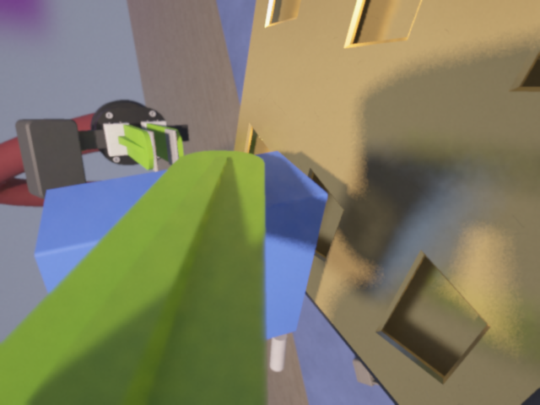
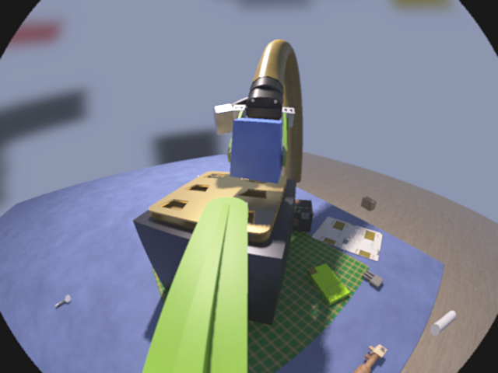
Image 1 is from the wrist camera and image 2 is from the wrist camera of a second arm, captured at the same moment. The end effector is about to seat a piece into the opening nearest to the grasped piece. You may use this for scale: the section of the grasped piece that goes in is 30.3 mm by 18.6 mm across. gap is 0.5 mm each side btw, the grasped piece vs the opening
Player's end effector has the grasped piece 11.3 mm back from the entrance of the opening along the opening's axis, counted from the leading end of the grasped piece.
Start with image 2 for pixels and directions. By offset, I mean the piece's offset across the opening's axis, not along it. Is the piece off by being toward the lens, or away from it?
Away from the lens, 8.9 mm.
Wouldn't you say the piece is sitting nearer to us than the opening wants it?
No
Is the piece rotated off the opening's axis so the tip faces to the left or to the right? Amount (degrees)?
4° left
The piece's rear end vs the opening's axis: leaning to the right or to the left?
Right
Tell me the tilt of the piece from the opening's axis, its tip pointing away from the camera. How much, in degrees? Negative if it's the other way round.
6
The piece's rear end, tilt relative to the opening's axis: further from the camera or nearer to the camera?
Nearer
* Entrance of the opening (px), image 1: (315,220)
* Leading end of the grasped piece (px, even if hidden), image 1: (306,239)
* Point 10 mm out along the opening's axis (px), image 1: (294,224)
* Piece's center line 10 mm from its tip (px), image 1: (280,245)
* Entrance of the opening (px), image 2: (254,193)
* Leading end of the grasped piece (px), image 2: (255,181)
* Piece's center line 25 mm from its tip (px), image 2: (256,160)
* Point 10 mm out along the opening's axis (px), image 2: (254,184)
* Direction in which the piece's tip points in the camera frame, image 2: [-0.03, 0.89, 0.46]
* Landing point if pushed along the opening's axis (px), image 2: (256,190)
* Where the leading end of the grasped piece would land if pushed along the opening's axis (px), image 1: (331,233)
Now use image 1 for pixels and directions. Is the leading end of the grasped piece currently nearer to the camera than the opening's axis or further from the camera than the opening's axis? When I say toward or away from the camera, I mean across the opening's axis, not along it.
Nearer
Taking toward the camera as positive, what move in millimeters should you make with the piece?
-7.0 mm
